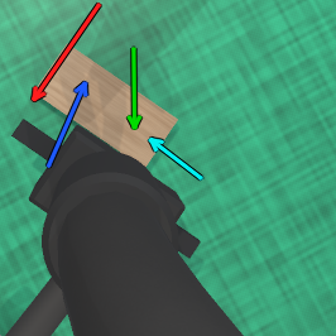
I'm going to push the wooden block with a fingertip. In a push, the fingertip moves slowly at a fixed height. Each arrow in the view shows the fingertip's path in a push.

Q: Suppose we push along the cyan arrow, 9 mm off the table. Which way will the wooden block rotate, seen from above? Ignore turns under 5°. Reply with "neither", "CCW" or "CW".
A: neither
